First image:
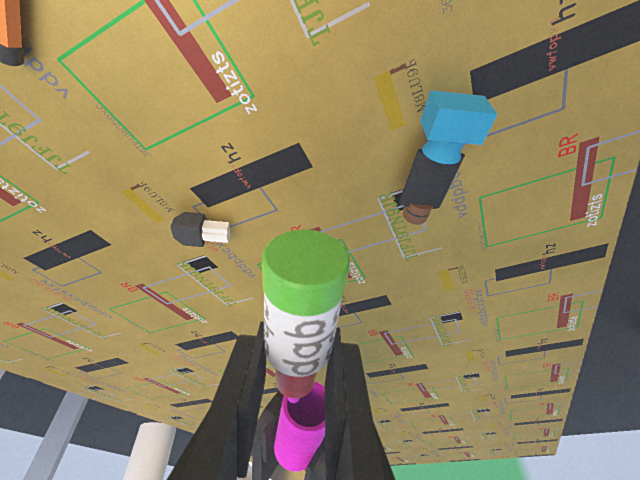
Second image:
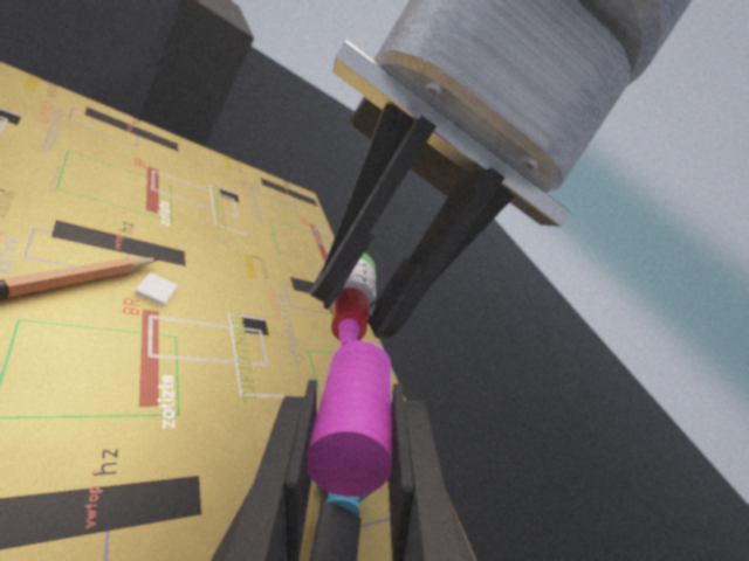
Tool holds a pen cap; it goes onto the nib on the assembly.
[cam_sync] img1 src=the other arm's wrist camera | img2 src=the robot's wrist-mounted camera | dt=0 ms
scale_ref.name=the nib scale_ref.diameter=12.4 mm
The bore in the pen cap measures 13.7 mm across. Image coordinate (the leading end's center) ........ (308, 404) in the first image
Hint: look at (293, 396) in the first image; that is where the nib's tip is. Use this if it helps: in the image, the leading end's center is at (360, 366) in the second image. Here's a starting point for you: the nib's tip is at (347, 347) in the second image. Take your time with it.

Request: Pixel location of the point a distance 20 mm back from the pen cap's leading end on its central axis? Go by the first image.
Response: (300, 430)
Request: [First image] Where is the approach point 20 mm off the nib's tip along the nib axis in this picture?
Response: (291, 424)
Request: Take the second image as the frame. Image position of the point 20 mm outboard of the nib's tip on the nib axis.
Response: (342, 395)
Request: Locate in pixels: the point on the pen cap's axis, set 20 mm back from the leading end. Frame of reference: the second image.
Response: (354, 416)
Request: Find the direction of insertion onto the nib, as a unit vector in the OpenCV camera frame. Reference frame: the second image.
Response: [-0.01, -0.40, 0.92]
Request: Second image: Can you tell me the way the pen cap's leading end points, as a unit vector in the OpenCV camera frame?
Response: [0.03, -0.35, 0.94]
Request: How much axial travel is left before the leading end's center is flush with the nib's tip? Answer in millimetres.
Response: 4.9 mm
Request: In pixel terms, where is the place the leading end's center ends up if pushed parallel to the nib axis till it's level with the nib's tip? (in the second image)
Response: (361, 356)
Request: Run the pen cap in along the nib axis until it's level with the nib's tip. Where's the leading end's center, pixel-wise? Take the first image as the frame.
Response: (309, 396)
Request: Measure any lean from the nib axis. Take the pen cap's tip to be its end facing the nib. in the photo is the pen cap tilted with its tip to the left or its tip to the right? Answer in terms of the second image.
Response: right
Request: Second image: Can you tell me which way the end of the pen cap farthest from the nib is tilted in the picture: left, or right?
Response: Left
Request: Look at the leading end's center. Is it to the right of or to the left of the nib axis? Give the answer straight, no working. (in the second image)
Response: right
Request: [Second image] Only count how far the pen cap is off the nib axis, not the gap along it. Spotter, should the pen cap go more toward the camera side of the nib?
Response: Yes
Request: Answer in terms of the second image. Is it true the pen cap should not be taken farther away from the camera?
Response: Yes
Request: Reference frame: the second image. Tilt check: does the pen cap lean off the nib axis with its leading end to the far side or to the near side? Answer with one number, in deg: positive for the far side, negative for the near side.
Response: 3
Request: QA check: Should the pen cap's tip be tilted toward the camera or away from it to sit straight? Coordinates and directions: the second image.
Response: The tip should be tilted 3° toward the camera.
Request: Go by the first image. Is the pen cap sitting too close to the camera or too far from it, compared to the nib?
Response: Too far
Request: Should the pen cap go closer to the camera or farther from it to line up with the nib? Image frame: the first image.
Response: Closer
